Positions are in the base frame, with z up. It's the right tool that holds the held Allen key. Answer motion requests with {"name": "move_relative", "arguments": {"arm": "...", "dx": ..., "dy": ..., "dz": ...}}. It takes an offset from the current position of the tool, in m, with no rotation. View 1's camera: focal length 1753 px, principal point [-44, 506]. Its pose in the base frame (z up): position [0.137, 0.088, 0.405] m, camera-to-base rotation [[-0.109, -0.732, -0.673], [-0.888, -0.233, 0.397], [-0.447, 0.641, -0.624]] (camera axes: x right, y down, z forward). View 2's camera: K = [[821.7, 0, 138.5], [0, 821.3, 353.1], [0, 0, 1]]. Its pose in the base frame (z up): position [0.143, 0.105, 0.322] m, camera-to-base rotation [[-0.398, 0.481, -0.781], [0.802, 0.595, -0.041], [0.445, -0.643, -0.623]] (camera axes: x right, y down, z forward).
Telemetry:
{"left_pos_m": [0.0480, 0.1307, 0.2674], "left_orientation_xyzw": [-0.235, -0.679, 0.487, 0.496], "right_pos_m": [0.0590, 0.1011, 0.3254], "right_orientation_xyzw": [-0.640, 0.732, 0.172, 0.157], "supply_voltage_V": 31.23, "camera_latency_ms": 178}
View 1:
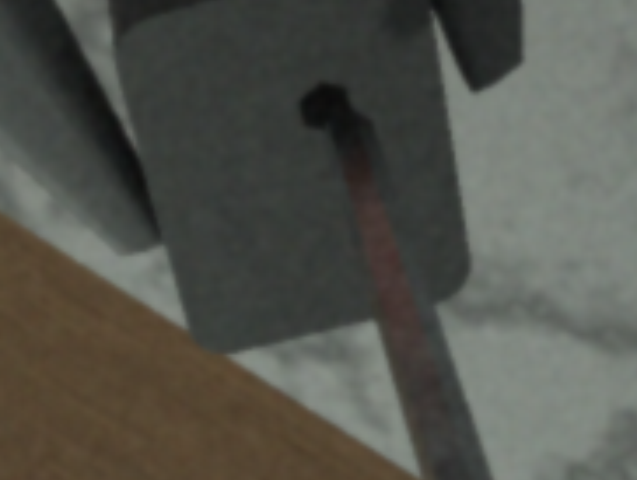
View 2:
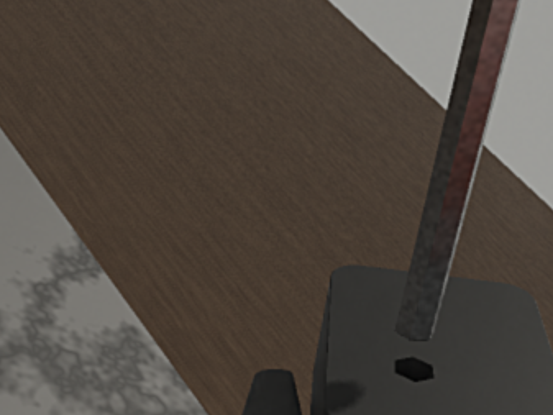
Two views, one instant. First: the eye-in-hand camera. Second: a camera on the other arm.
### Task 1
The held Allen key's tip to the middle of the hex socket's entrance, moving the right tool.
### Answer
{"name": "move_relative", "arguments": {"arm": "right", "dx": -0.0005, "dy": 0.0030, "dz": -0.0038}}
